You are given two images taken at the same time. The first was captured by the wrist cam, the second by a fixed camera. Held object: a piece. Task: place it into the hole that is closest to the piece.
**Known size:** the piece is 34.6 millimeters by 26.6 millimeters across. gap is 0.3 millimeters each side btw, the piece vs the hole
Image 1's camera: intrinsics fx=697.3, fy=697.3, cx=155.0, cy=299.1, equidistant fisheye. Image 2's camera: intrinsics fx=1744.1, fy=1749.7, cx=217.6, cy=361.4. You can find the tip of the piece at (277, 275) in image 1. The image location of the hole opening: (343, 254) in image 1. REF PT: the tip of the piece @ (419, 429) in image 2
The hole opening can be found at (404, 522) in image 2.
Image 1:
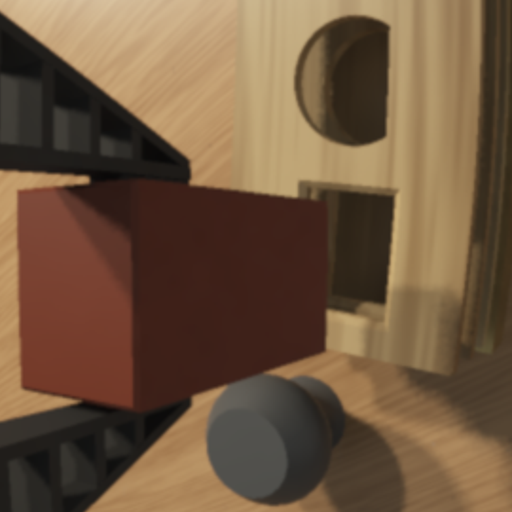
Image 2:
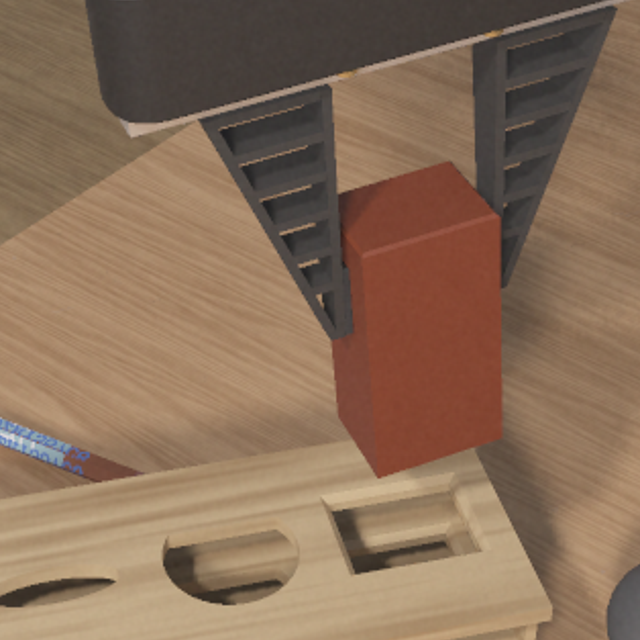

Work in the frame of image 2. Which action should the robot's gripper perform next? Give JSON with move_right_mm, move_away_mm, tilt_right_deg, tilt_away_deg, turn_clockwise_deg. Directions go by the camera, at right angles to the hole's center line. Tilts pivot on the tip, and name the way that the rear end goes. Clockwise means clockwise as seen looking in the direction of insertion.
{"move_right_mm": -2.4, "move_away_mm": 0.6, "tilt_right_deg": 5, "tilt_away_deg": 0, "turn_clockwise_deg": 7}

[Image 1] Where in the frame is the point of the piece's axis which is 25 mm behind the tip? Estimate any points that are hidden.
(222, 280)

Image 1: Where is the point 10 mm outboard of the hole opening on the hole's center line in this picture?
(327, 257)

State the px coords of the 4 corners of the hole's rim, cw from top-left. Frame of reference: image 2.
(328, 499), (449, 477), (482, 546), (355, 569)

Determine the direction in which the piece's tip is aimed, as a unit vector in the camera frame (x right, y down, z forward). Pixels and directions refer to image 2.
[0.11, 0.77, 0.63]

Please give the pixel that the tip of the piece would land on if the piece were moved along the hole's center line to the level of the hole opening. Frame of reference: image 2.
(413, 524)

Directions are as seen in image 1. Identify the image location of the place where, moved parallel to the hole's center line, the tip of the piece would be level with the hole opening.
(337, 260)
